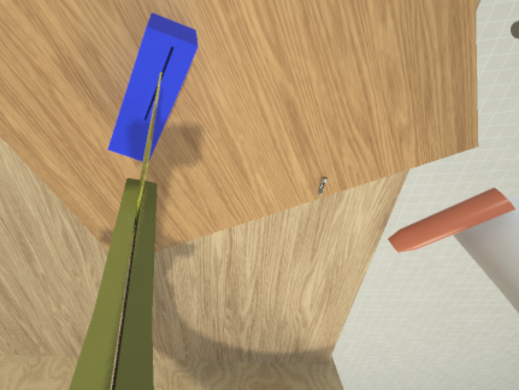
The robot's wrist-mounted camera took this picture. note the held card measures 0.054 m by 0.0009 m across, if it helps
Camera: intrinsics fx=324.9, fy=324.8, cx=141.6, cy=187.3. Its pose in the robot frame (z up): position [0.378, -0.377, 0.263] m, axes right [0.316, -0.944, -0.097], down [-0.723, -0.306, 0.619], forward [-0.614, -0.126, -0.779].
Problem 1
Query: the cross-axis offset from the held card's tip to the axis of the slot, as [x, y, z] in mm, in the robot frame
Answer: [2.3, -0.1, 0.0]
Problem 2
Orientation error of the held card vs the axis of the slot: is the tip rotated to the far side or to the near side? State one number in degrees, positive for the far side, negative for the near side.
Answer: 0
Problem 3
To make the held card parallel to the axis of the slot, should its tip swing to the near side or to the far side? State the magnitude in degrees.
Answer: 0 degrees
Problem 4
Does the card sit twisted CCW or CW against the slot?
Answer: It sits twisted 9° CCW.
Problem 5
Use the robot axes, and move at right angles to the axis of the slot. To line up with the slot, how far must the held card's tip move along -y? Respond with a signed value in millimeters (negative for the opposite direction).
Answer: 0
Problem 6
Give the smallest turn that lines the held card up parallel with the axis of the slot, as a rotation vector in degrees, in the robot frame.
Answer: [0, 0, 0]
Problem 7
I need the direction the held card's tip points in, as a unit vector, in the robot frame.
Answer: [0.00, 0.00, -1.00]
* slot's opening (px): [157, 86]
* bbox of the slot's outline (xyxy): [144, 47, 173, 120]
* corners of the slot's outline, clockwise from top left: [171, 47], [173, 48], [146, 120], [144, 119]
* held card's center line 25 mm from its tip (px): [148, 138]
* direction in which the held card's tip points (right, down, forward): [0.10, -0.62, 0.78]
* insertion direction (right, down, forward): [0.10, -0.62, 0.78]
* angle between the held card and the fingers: 12 degrees
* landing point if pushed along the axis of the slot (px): [156, 89]
